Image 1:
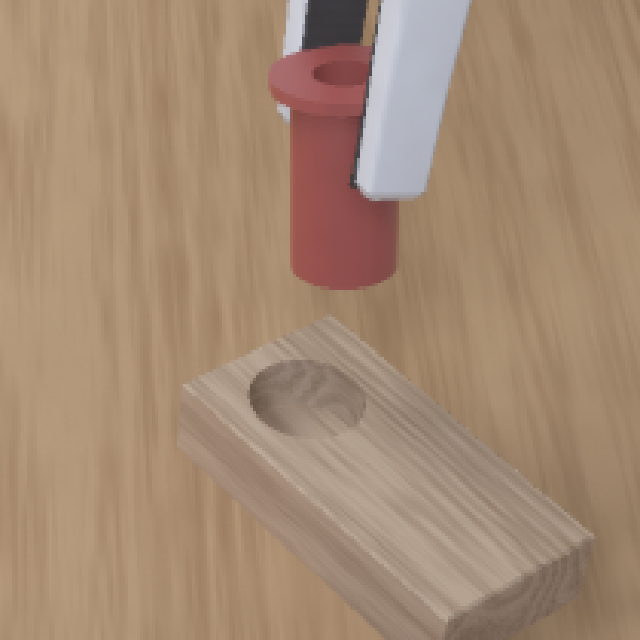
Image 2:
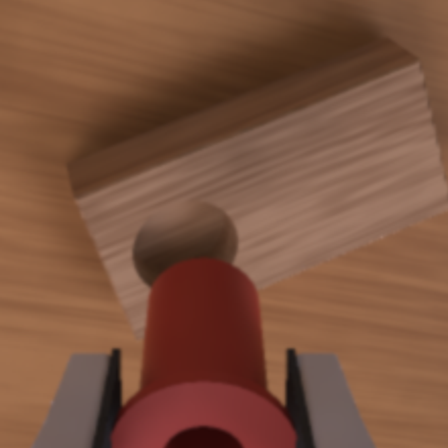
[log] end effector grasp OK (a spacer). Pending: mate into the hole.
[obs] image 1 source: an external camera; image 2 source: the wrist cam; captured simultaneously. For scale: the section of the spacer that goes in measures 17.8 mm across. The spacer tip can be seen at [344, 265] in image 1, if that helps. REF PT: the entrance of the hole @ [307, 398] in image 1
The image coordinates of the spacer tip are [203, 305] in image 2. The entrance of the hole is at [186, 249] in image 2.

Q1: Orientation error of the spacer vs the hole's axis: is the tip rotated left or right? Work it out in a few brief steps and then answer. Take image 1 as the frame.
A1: Tip at [344, 265]
30 mm back along its center line: [345, 85]
If it were straight, that would be at [368, 106]
The difference has a component of 25.6 px left
At about 6.43 px/mm, that's 25.6 / 6.43 = 4.0 mm
Its back end leans asin(4.0 / 30) = 8° that way, so its tip points right
Final answer: right
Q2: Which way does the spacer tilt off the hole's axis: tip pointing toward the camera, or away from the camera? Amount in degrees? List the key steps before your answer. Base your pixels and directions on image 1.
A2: If it were straight, the spacer would be seen about 53° from end-on
It's seen about 64° from end-on
Its back end leans 64 - 53 = 11° away from the camera, so its tip points toward the camera
Final answer: 11° toward
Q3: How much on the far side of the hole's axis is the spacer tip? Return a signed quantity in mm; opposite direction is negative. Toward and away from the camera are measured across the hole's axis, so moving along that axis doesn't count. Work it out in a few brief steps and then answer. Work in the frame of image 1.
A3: Image 1: tip at [344, 265], hole at [307, 398]
Image 2: tip at [203, 305], hole at [186, 249]
Let g be the gap along the axis, d the offset away from image 1's camera, and s the offset to the right in image 1
s ≈ 2.8 mm
In image 1 it looks 22.2 mm out along the axis: 0.76 g + 0.65 d = 22.2
In image 2 it looks 9.2 mm out along the axis: 0.54 g - 0.63 d - 0.56 s = 9.2
Solving: g = 25.3 mm, d = 4.6 mm
Final answer: 4.6
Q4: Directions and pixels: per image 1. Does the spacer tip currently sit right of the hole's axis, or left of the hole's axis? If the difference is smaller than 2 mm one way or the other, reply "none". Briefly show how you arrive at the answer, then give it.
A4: Tip at [344, 265], hole at [307, 398]
Gap along the axis ≈ 25.3 mm
Pushed straight in, it lands at [325, 383]
Its miss has a component of 16.2 px right
Scale that way ≈ 5.76 px/mm
Offset = 16.2 / 5.76 = 2.8 mm
Final answer: right
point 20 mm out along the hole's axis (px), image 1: [320, 305]
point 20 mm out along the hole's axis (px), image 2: [212, 309]
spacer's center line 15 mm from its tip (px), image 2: [203, 368]
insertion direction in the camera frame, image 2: [-0.23, -0.35, 0.91]
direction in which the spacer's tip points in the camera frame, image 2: [0.00, -0.38, 0.92]
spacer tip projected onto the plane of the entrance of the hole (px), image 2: [171, 229]
